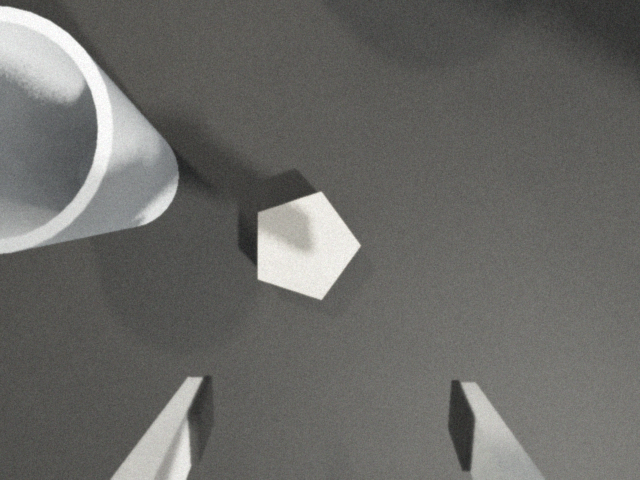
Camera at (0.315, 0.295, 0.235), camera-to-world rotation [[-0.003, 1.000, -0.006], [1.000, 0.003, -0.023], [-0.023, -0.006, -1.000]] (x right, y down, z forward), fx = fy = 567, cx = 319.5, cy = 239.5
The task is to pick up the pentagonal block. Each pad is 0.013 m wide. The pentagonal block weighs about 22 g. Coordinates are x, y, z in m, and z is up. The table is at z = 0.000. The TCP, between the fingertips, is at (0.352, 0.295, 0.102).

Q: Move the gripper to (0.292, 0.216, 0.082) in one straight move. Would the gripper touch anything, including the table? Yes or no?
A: Yes

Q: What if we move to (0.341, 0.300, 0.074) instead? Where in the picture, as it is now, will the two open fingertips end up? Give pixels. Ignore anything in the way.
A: (252, 331) and (446, 335)

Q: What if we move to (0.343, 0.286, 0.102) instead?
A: (176, 361) and (411, 366)

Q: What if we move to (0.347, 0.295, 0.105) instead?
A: (210, 382) and (451, 387)

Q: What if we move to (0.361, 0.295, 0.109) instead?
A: (207, 449) and (455, 454)

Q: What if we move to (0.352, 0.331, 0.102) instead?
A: (369, 400) and (607, 405)
